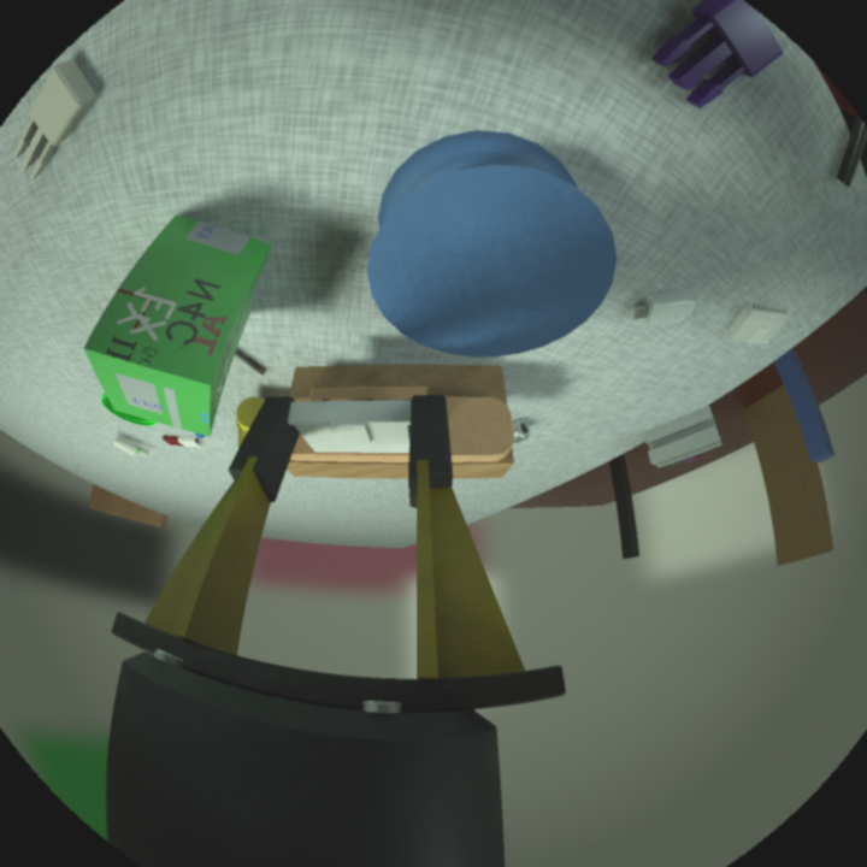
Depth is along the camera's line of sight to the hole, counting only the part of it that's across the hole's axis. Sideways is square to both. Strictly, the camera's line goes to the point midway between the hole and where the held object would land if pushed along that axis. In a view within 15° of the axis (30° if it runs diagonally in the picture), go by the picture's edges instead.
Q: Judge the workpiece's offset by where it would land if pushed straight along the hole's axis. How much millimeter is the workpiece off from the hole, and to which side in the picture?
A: 6.4 mm to the left

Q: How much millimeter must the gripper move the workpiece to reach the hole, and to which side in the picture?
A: 6.4 mm to the right

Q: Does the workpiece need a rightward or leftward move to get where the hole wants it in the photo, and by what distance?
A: Rightward, 6.4 mm

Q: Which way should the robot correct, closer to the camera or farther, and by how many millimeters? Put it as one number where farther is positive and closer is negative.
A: +15.5 mm
